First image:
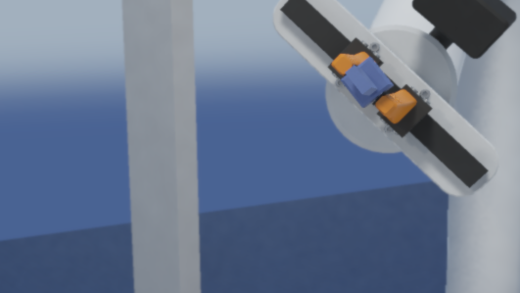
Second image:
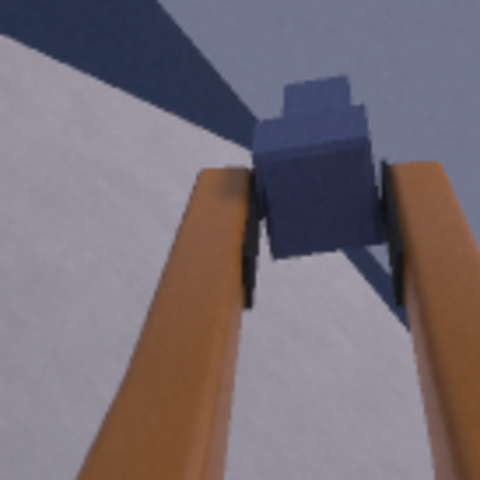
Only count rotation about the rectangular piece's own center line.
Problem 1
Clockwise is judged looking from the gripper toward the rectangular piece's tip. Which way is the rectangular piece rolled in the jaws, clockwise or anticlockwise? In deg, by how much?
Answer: 8° anticlockwise
